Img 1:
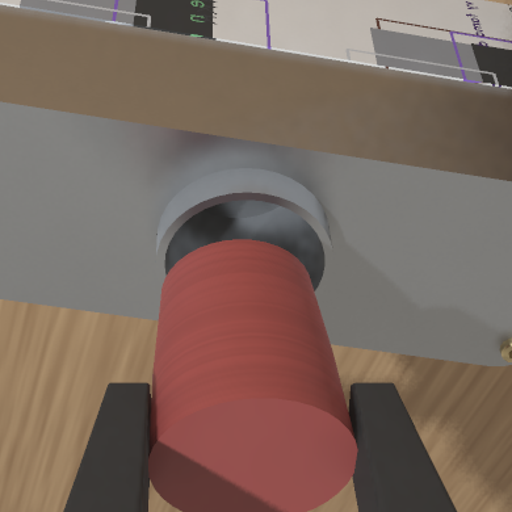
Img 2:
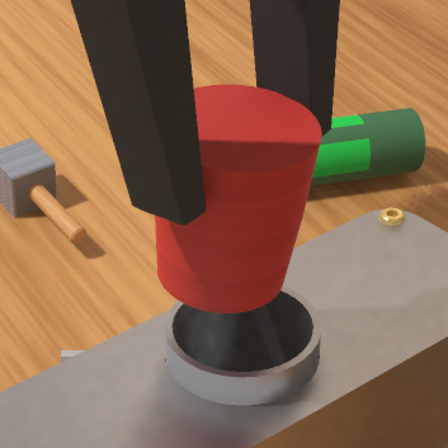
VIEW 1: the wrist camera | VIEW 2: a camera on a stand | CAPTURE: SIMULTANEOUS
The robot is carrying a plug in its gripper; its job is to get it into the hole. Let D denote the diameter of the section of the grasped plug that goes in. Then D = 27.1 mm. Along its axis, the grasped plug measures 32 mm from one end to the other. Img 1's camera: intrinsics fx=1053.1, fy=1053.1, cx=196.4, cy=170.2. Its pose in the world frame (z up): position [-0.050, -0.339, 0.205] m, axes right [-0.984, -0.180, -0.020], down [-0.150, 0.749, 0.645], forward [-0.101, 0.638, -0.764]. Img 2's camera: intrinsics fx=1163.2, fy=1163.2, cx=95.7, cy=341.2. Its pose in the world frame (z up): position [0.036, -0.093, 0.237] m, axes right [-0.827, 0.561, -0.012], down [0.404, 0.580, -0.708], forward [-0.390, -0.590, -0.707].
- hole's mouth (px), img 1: (244, 265)
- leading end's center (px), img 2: (220, 272)
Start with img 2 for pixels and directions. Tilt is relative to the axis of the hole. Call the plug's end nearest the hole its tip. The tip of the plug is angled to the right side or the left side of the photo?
It is angled to the left side.
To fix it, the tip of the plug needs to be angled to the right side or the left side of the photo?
It needs to be angled to the right side.
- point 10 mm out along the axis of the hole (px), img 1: (247, 303)
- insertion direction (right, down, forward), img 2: [0.07, 0.77, 0.64]
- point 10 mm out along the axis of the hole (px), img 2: (242, 285)
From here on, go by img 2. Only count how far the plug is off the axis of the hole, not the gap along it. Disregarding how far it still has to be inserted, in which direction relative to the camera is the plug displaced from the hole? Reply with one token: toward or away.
away
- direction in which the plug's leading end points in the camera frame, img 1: [-0.04, -0.63, 0.77]
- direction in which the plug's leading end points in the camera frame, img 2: [-0.02, 0.74, 0.67]
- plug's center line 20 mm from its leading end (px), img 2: (230, 184)
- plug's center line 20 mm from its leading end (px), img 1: (246, 394)
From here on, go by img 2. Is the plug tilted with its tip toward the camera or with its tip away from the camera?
It's tilted 2° with its tip away from the camera.
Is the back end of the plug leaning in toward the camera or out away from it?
toward
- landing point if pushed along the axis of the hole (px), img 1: (234, 247)
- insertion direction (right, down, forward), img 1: [0.00, -0.56, 0.83]
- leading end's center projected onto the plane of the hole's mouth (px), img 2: (220, 322)
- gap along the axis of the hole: 12.2 mm
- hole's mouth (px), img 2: (242, 325)
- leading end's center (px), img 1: (236, 294)
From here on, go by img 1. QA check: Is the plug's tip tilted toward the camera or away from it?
The tip is tilted 6° toward the camera.
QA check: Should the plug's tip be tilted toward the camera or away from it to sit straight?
The tip should be tilted 6° away from the camera.
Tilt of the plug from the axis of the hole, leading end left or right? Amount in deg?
2° left
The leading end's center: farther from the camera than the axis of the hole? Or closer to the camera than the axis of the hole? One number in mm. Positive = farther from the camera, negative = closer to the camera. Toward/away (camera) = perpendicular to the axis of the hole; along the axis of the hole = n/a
-4.0
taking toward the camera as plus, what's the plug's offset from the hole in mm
+4.0 mm
